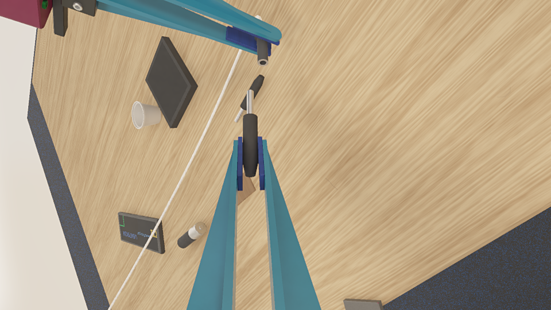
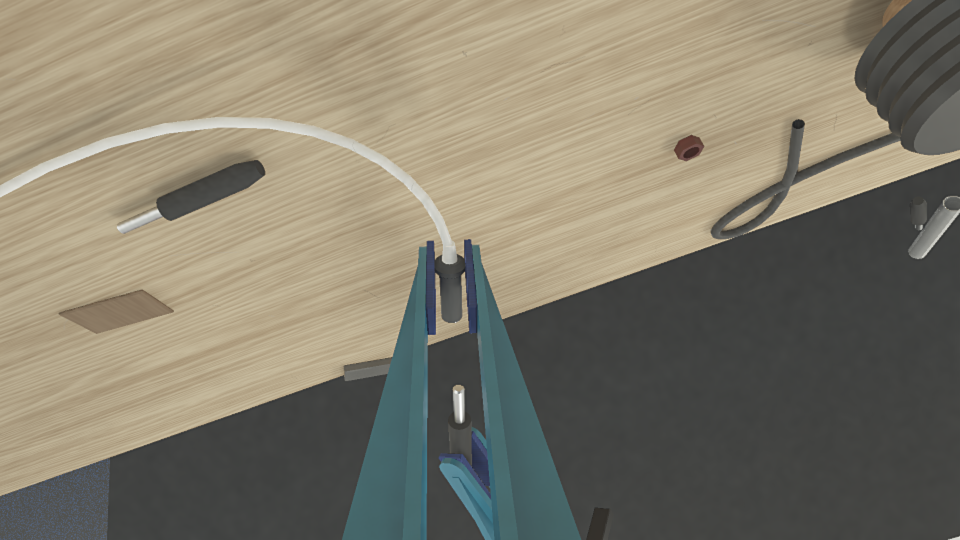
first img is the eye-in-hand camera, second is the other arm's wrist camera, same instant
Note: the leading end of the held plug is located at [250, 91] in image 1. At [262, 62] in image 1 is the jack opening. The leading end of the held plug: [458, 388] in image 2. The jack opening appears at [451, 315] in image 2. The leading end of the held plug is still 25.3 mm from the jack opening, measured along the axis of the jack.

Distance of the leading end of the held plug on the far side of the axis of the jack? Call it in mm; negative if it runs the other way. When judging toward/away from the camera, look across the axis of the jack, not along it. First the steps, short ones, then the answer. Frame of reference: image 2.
Image 2: tip at [458, 388], jack at [451, 315]
Image 1: tip at [250, 91], jack at [262, 62]
Let g be the gap along the axis, d the offset away from image 2's camera, and s the offset to the right in image 2
s ≈ 1.4 mm
In image 2 it looks 25.0 mm out along the axis: 0.7 g - 0.71 d = 25.0
In image 1 it looks 15.9 mm out along the axis: 0.78 g + 0.3 d - 0.56 s = 15.9
Solving: g = 25.3 mm, d = -10.2 mm
Final answer: -10.2
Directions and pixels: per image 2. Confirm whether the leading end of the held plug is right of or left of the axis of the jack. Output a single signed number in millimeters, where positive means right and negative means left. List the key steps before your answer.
Tip at [458, 388], jack at [451, 315]
Gap along the axis ≈ 25.3 mm
Pushed straight in, it lands at [456, 338]
Its miss has a component of 4.2 px right
Scale that way ≈ 3.12 px/mm
Offset = 4.2 / 3.12 = 1.3 mm
Final answer: 1.3
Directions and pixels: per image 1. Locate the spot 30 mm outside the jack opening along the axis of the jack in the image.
[264, 102]
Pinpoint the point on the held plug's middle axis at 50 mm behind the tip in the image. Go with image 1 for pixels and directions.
[250, 169]
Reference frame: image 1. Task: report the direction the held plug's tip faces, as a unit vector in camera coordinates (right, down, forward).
[-0.03, -0.91, 0.41]
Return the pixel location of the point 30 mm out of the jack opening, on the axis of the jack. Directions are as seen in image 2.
[454, 373]
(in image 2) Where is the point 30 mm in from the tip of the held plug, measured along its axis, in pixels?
[460, 439]
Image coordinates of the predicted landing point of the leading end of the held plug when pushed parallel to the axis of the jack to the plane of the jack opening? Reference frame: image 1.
[249, 56]
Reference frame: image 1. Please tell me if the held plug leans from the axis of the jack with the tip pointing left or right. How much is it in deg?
right, 1°
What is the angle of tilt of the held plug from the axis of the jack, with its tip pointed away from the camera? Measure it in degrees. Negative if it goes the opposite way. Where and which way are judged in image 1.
1
